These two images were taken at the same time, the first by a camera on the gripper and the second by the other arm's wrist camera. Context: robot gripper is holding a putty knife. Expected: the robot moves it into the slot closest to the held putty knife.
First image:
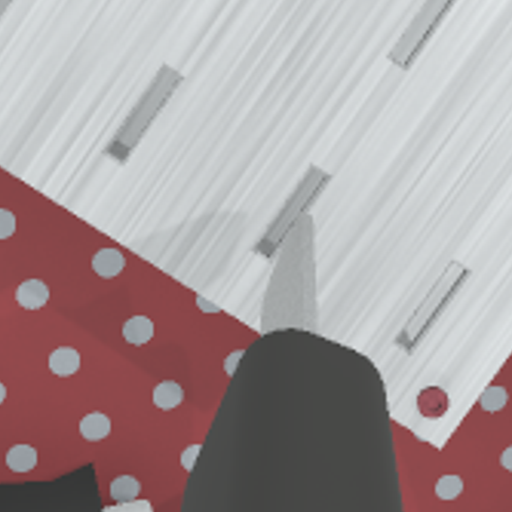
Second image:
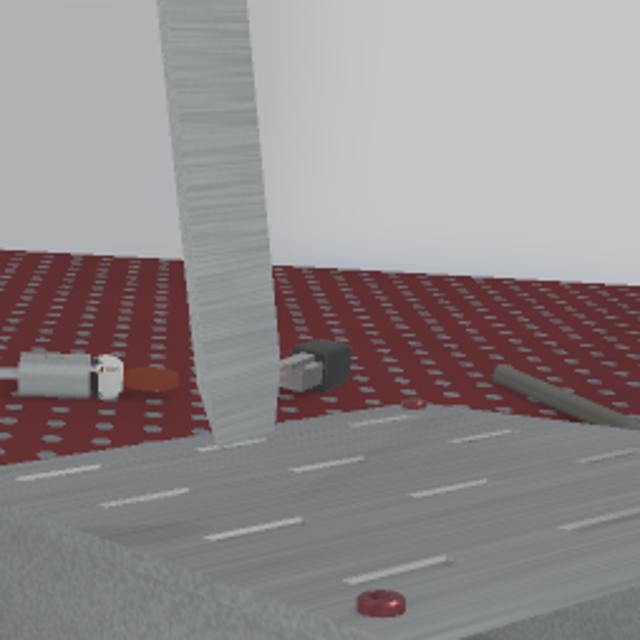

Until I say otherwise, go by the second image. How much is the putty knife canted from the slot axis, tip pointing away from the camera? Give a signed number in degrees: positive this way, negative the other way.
+1
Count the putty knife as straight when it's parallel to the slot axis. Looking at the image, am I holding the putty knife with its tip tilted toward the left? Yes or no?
No
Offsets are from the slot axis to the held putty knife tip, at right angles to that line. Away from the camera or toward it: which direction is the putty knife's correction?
Away from the camera.
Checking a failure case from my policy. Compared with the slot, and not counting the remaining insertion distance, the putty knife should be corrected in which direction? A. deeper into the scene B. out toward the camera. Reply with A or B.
A
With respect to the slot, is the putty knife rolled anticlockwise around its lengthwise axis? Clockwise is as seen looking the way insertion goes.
Yes
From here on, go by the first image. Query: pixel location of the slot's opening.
(291, 213)
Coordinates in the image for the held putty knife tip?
(287, 243)
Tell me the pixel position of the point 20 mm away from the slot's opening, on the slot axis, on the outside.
(299, 246)
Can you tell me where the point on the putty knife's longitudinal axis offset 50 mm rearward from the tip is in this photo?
(285, 367)
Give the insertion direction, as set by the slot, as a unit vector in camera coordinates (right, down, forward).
[-0.11, -0.22, 0.97]
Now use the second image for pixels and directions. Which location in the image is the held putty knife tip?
(246, 439)
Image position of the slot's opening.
(261, 529)
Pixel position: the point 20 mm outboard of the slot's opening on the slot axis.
(257, 367)
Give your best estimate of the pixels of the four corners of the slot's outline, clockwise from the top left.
(208, 537), (300, 517), (313, 521), (220, 540)
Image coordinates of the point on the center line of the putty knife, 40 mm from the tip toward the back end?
(212, 99)
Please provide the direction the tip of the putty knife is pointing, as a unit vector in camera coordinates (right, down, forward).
[0.11, 0.98, 0.19]
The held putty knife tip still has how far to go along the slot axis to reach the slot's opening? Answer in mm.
11.5 mm
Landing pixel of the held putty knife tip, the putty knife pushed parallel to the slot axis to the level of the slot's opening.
(249, 531)
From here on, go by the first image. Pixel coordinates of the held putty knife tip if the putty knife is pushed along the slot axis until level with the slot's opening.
(283, 224)
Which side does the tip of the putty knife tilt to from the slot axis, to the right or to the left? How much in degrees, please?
Right, 3 degrees
